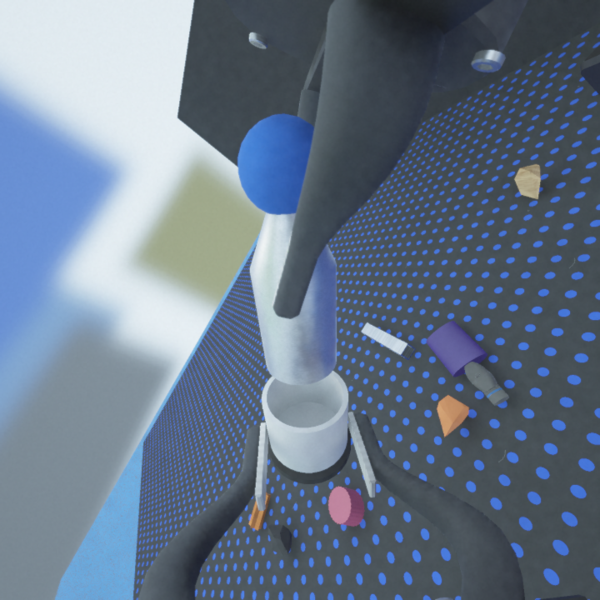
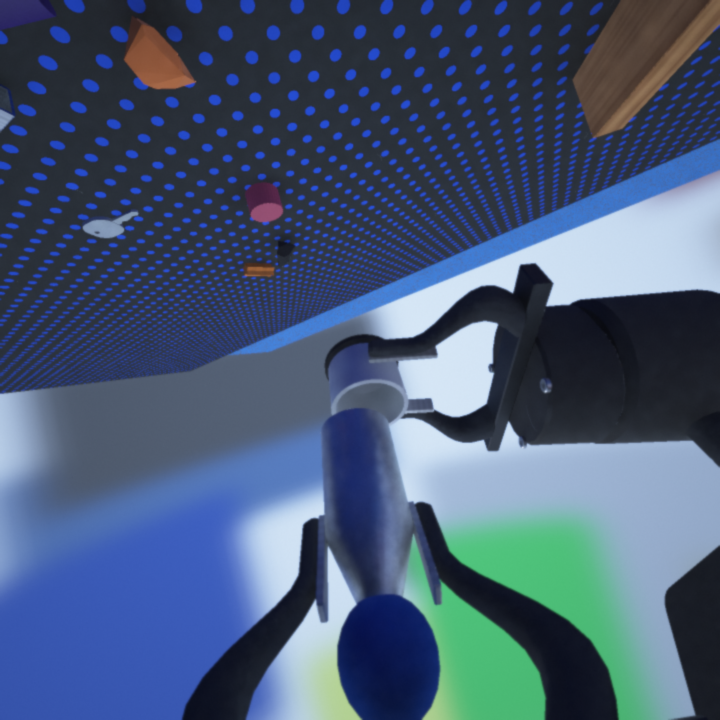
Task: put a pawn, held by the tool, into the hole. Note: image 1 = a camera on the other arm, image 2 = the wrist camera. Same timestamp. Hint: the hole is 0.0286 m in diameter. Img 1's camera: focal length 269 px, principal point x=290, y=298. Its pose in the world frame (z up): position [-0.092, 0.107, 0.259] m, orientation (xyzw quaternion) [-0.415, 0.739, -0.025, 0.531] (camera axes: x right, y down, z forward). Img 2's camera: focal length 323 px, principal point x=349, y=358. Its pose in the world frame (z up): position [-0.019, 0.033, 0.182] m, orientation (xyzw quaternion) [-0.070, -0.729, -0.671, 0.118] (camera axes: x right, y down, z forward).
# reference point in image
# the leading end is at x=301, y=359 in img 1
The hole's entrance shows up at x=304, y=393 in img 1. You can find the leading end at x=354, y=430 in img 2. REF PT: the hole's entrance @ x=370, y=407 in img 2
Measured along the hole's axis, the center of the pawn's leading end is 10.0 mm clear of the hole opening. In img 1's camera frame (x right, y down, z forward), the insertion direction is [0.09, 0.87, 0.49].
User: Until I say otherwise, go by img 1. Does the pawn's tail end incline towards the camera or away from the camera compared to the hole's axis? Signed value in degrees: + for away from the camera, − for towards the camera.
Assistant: 0
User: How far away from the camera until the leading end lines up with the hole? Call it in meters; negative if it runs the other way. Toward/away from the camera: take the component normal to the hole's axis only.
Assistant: -0.0075
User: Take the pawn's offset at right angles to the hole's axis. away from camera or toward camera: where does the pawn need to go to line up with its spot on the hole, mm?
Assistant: toward camera, 7.5 mm
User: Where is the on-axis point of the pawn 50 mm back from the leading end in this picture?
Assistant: x=289, y=227
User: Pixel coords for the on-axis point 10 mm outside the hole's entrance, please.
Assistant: x=302, y=373
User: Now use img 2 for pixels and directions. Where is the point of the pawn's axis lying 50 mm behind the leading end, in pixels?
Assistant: x=376, y=578
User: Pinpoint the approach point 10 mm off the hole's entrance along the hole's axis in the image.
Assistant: x=374, y=427
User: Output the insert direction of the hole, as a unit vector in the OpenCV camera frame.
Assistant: [-0.10, -0.64, 0.77]
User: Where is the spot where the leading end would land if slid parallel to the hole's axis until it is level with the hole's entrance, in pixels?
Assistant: x=352, y=410
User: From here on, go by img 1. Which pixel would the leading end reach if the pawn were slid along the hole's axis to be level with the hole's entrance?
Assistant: x=303, y=378
